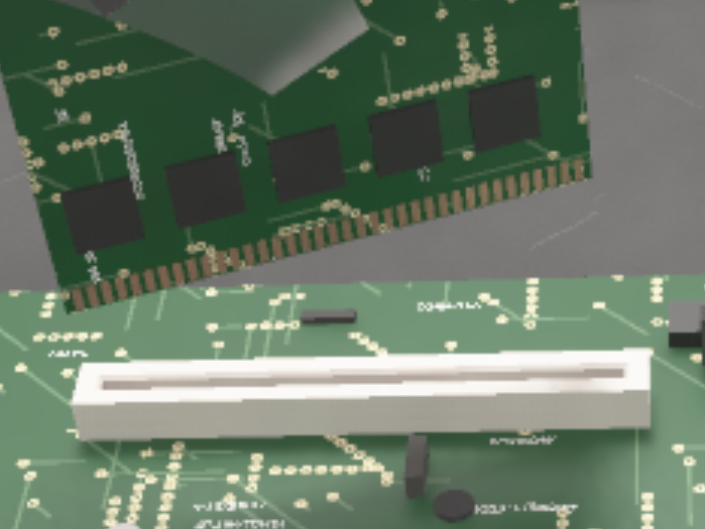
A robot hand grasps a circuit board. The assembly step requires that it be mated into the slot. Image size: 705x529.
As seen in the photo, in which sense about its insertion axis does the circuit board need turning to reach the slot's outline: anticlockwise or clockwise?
clockwise

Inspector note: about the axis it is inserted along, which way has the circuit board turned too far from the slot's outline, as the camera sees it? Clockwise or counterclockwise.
counterclockwise

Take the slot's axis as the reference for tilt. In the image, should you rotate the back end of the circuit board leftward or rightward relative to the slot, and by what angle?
Rightward, 2°

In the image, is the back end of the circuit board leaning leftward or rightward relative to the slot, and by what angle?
Leftward, 2°

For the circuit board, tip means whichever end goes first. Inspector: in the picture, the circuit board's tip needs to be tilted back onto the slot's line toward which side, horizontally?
Left

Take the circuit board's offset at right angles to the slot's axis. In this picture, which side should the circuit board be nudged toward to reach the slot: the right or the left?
It should be nudged toward the right.

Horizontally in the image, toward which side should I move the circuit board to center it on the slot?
The right.

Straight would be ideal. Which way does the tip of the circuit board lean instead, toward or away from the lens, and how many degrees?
Away from the lens, 2°

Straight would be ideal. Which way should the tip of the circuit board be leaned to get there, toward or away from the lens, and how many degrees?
Toward the lens, 2°

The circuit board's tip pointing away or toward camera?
away
